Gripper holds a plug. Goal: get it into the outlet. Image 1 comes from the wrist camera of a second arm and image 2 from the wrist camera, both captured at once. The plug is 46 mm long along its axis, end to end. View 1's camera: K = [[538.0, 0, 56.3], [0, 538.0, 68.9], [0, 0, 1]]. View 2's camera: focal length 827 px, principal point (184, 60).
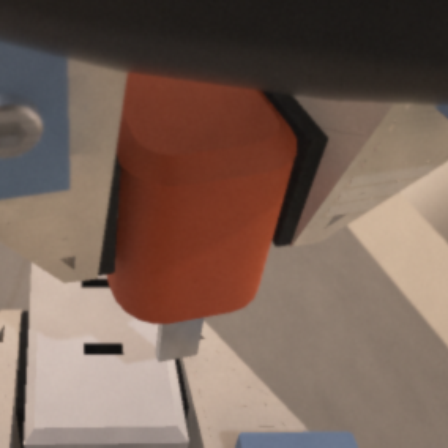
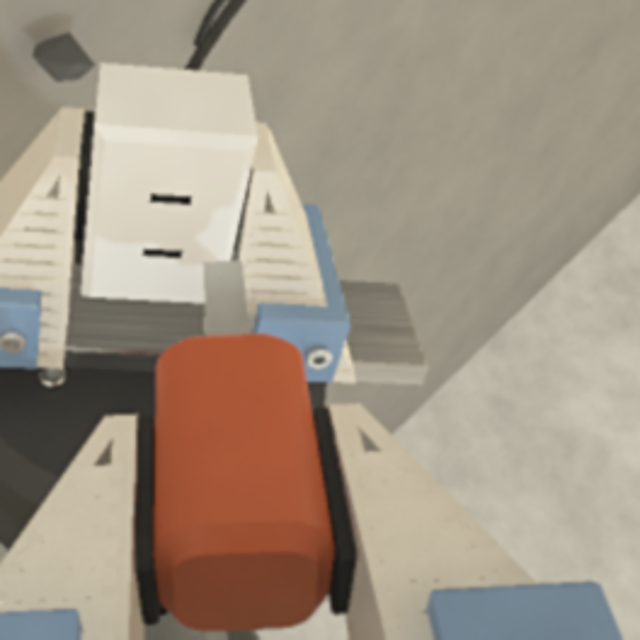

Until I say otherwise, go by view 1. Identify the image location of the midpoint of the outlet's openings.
(100, 314)

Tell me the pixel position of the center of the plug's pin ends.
(163, 317)

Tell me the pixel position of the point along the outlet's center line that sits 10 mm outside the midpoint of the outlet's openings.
(102, 282)

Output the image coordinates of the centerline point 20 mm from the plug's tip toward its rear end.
(171, 240)

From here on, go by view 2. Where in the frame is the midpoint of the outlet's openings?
(166, 227)

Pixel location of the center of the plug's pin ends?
(223, 290)

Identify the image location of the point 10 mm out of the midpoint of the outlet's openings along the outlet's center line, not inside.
(167, 272)

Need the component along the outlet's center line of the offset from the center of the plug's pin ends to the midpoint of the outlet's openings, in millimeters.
8.1

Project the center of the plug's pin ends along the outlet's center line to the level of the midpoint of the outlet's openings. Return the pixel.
(219, 253)

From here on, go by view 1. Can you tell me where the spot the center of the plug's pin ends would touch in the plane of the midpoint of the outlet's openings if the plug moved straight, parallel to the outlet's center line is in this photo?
(159, 342)

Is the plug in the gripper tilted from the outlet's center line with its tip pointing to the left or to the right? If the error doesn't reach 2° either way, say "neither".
neither

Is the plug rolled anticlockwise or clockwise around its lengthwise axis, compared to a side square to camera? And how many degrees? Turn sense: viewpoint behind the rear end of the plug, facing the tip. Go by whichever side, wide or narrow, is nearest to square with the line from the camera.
24° anticlockwise

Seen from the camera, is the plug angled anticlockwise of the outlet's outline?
Yes

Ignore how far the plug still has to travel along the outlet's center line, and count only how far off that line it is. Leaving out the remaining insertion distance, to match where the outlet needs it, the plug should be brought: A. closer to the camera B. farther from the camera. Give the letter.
B

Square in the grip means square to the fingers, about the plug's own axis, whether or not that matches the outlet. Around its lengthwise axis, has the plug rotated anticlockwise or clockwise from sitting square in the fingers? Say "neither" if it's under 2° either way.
neither

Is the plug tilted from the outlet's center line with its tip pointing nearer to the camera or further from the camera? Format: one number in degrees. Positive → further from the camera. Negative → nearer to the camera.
-1
